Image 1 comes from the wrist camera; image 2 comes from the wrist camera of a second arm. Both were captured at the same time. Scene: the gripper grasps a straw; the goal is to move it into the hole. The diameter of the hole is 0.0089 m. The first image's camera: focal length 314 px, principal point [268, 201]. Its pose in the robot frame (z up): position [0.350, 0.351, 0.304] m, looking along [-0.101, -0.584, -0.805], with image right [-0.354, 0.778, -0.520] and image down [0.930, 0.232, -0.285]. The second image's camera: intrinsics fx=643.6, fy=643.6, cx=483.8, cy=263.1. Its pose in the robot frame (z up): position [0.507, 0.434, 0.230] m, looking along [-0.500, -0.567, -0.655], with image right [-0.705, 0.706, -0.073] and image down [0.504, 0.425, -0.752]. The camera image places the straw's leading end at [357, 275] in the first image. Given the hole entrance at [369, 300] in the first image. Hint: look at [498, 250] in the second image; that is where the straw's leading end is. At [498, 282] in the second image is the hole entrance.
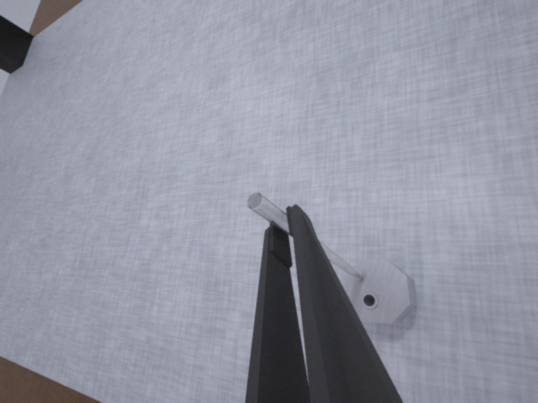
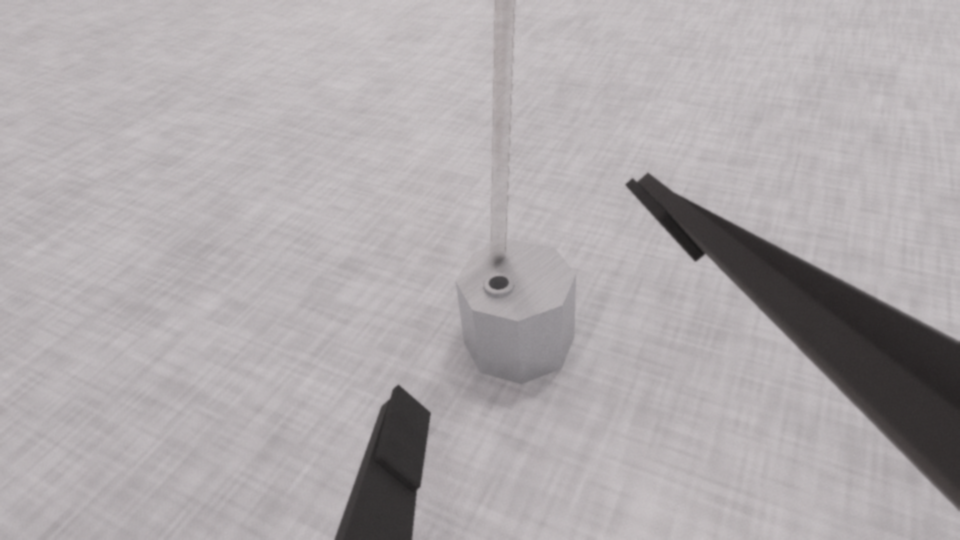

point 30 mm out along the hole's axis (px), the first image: [358, 299]
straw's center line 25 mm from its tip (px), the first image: [349, 269]
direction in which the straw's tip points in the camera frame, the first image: [0.47, 0.37, 0.80]
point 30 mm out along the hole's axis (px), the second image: [494, 227]
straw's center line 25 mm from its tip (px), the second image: [499, 203]
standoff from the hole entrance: 0.5 mm
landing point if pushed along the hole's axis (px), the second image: [498, 251]
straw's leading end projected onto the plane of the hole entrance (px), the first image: [357, 275]
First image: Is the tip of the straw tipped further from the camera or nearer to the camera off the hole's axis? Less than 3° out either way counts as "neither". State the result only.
neither
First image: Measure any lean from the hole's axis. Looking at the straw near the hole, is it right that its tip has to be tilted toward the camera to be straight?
Yes
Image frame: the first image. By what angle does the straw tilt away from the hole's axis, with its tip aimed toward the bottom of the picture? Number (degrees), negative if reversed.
5
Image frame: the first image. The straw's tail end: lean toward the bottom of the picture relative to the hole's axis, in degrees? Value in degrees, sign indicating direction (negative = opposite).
-5
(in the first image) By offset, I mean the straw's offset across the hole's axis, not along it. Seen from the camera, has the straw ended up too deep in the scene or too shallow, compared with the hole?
Too deep
